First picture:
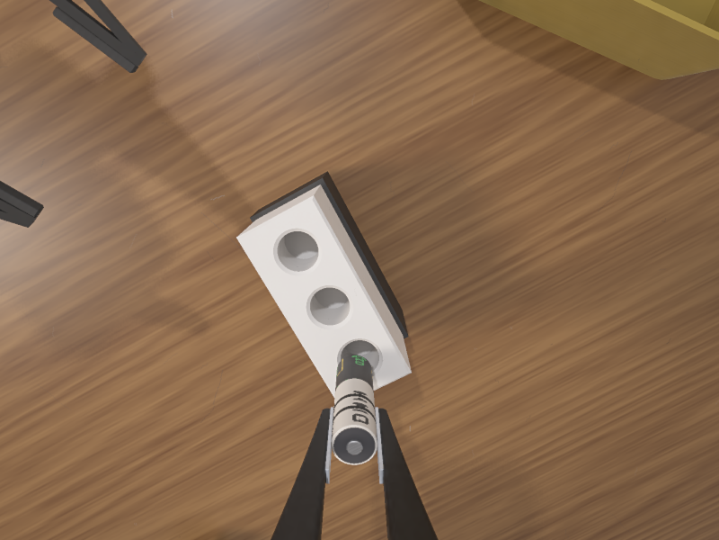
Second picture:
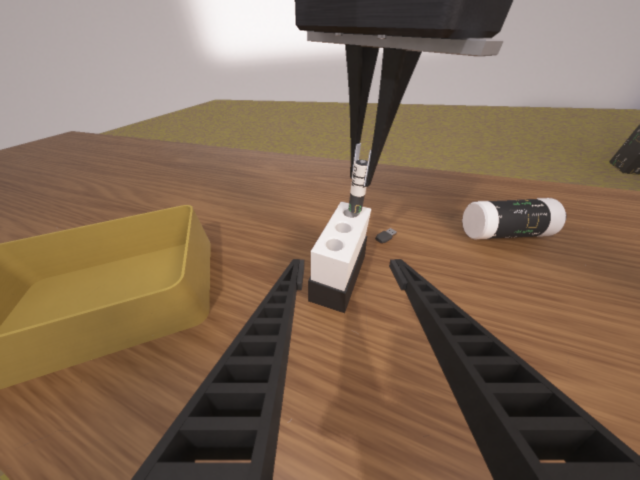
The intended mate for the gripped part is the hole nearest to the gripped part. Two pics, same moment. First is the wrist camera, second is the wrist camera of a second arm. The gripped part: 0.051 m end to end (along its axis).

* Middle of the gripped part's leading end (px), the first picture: [354, 370]
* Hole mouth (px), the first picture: [359, 359]
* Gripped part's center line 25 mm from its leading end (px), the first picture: [354, 403]
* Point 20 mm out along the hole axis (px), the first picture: [360, 383]
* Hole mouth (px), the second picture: [350, 212]
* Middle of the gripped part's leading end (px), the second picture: [355, 209]
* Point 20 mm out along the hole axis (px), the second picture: [353, 195]
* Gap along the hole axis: 3.6 mm
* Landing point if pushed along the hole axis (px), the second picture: [354, 212]
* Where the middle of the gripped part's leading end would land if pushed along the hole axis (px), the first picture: [354, 366]
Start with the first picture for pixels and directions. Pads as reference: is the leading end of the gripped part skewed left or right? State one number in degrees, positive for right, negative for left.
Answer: 0.0
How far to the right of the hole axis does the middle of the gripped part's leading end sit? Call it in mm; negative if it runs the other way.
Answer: -2.3
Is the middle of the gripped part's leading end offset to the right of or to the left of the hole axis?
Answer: Left
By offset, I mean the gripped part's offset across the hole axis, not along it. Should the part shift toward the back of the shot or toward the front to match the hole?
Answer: Toward the front
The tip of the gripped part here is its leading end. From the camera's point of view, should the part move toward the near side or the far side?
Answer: Toward the near side.
